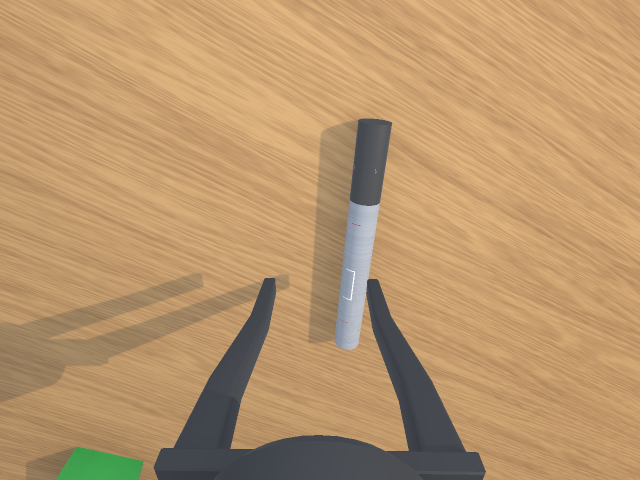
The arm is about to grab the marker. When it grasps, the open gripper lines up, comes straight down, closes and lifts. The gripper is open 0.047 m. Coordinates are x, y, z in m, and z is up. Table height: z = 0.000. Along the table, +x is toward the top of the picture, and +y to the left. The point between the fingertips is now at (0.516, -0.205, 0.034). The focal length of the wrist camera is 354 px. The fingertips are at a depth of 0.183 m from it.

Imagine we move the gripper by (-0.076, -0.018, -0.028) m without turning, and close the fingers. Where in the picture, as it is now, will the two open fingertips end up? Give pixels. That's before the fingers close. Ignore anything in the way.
(313, 353) and (382, 353)

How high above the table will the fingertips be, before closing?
0.006 m

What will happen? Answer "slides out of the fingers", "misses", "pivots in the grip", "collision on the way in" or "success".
misses

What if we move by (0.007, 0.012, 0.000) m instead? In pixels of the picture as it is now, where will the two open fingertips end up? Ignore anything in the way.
(251, 275) and (343, 276)

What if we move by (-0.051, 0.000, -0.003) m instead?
(281, 353) and (360, 354)
